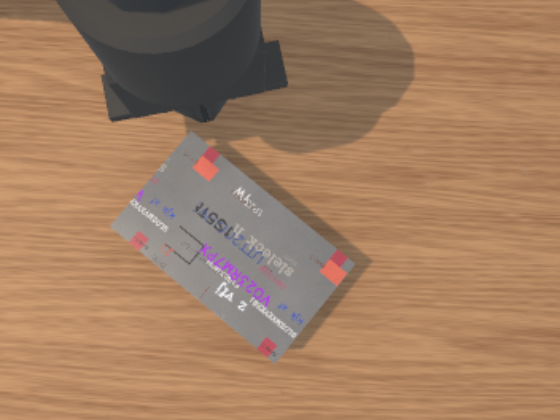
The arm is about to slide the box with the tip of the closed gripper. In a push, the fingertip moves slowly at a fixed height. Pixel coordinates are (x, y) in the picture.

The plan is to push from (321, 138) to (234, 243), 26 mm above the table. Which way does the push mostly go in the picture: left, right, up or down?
down

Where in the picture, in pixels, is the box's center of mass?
(234, 247)

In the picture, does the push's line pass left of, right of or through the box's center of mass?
Through it

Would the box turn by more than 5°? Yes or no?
No
